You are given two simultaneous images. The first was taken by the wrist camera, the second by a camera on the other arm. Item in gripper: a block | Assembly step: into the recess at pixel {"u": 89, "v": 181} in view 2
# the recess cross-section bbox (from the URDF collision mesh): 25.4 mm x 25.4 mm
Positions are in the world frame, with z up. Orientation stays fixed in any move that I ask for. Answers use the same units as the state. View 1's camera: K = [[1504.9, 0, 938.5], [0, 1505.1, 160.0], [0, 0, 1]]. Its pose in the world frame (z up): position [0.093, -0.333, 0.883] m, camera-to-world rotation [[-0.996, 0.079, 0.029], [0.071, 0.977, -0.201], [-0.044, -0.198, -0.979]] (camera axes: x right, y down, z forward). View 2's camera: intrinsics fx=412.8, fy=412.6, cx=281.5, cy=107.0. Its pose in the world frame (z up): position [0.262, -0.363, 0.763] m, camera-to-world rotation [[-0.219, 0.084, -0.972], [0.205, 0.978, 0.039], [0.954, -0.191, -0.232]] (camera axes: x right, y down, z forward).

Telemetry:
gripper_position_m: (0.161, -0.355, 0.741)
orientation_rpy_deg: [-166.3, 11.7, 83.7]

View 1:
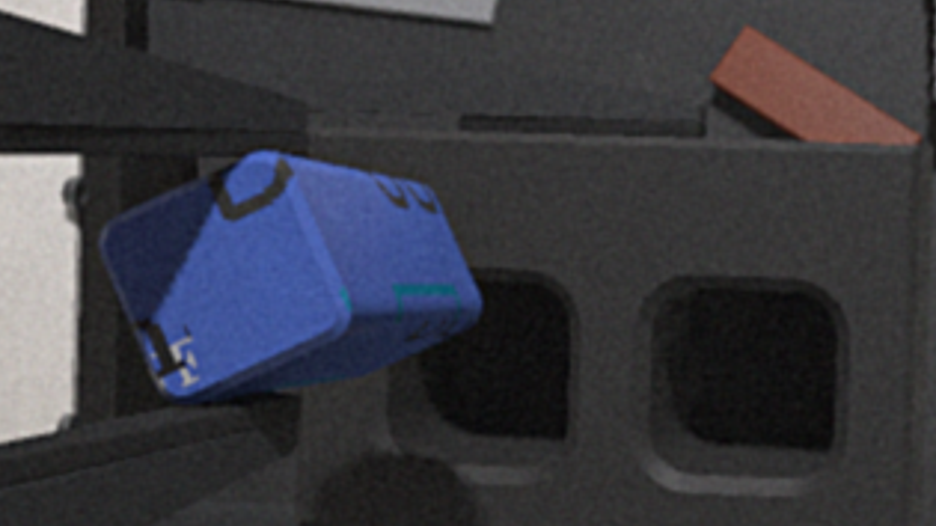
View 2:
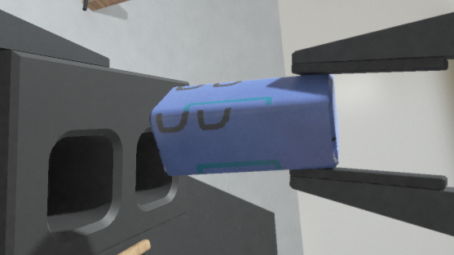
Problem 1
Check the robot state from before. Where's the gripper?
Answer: (0.161, -0.355, 0.741)

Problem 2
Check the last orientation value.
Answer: [-166.3, 11.7, 83.7]
